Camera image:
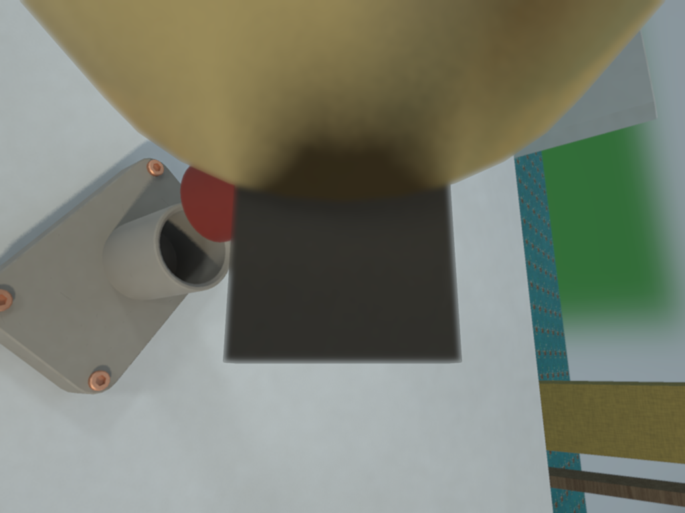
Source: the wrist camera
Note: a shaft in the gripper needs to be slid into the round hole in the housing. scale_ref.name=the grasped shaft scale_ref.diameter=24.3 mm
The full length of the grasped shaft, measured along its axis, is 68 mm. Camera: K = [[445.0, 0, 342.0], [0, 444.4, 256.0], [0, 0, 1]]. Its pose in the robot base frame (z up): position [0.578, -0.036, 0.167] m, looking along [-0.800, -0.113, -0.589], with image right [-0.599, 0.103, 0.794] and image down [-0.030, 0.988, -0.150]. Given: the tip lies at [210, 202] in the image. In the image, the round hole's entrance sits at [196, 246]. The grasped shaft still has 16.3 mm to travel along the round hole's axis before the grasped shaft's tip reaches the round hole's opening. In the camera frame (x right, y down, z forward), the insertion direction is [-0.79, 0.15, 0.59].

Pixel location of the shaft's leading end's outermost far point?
[233, 196]

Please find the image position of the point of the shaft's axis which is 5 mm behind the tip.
[222, 199]

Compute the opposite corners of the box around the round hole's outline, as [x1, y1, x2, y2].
[161, 208, 227, 283]

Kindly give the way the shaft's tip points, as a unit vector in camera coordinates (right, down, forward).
[-0.84, 0.14, 0.52]

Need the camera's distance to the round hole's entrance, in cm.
15.1 cm

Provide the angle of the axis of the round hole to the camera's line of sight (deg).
37

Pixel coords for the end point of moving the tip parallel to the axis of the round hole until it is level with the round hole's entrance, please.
[178, 214]

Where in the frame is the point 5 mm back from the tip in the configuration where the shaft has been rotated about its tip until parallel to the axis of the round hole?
[221, 198]

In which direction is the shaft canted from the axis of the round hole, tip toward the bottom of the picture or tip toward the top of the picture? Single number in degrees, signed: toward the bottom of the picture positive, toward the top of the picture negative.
-2

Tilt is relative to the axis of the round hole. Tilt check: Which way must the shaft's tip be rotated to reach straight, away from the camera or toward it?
The tip must be rotated 5° away from the camera.

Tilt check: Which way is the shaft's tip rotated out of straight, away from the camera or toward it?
The tip is rotated 5° toward the camera.

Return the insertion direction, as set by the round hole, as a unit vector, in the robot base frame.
[0.00, 0.00, -1.00]

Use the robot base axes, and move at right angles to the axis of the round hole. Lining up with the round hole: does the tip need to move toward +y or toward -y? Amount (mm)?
9.9 mm +y

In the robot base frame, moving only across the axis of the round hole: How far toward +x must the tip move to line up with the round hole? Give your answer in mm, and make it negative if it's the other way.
-5.9

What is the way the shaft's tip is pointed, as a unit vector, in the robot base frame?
[0.09, -0.01, -1.00]

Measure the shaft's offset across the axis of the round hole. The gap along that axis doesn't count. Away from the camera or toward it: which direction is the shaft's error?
Toward the camera.

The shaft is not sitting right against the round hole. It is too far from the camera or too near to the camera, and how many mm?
Too near to the camera, by 2.3 mm.
